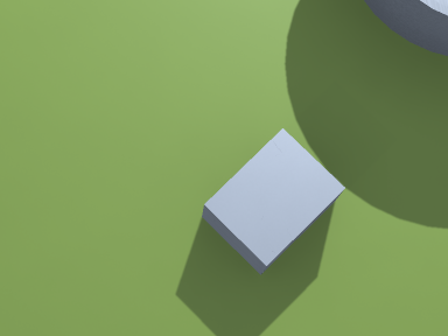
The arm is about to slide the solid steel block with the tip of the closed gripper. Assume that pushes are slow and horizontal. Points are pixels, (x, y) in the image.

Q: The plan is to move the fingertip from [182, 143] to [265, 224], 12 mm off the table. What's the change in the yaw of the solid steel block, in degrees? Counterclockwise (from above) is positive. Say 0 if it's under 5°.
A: 40
